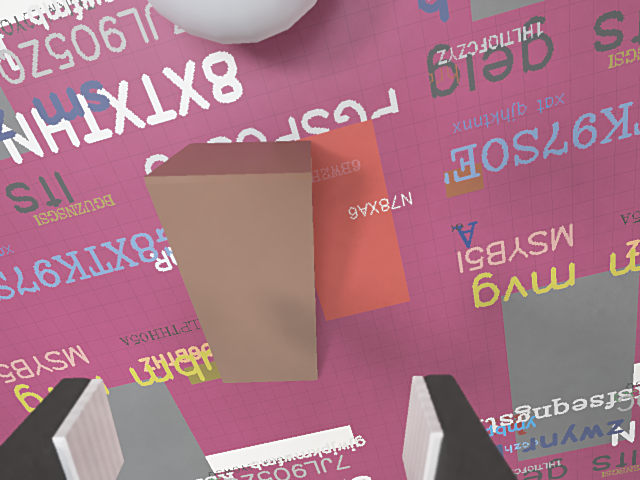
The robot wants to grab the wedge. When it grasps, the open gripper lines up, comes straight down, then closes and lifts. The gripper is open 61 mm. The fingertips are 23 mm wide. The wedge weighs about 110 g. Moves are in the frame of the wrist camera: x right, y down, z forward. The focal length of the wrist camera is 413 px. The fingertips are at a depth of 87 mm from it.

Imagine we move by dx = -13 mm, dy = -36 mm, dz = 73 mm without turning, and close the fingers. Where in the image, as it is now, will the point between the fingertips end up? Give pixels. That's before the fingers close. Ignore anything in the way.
(256, 244)

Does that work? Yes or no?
Yes
